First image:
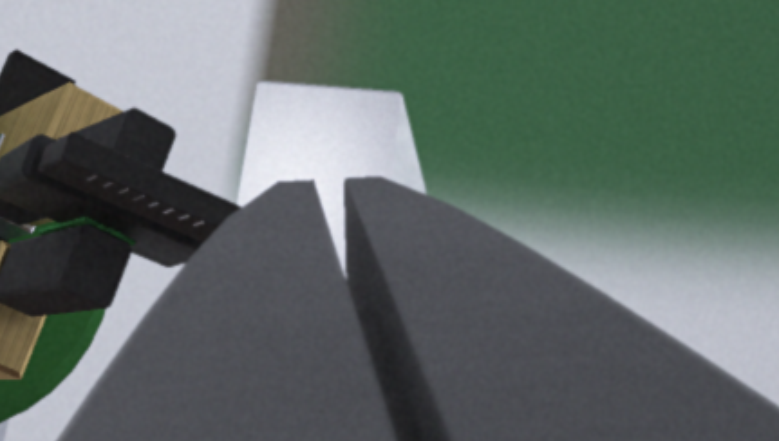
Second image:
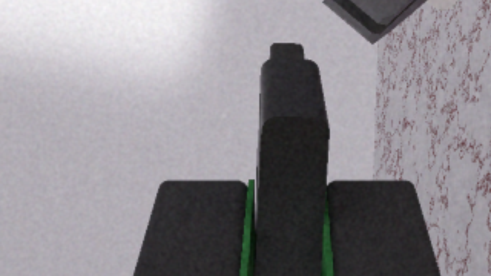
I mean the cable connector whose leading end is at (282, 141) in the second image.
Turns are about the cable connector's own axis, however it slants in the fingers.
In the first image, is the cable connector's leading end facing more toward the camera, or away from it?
toward
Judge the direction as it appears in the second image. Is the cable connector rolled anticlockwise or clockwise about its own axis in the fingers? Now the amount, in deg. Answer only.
3 deg clockwise
